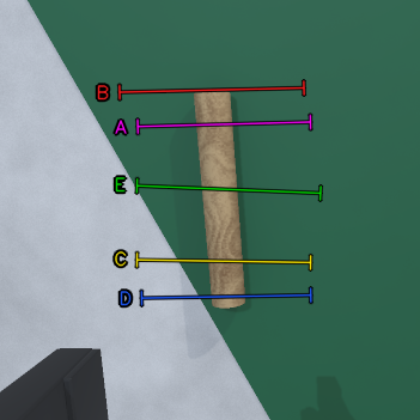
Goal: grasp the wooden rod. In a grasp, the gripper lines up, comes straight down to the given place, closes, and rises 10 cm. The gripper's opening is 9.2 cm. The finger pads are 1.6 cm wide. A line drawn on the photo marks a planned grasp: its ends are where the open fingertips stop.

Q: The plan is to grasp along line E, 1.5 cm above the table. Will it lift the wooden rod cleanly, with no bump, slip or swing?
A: No
